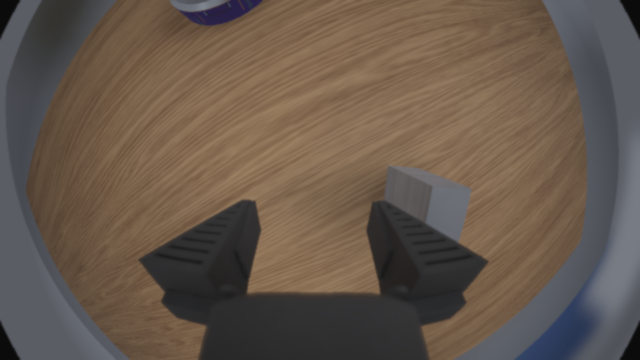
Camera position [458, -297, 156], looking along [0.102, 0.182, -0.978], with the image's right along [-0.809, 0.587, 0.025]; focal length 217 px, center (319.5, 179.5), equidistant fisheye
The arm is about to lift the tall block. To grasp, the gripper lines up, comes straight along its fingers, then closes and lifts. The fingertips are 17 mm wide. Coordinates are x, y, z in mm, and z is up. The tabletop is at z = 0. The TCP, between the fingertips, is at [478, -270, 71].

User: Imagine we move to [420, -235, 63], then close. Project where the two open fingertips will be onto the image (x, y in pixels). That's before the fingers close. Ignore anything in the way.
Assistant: [407, 194] and [478, 192]

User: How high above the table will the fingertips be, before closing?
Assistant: 63 mm

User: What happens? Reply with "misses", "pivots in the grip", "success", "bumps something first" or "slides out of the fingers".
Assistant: success
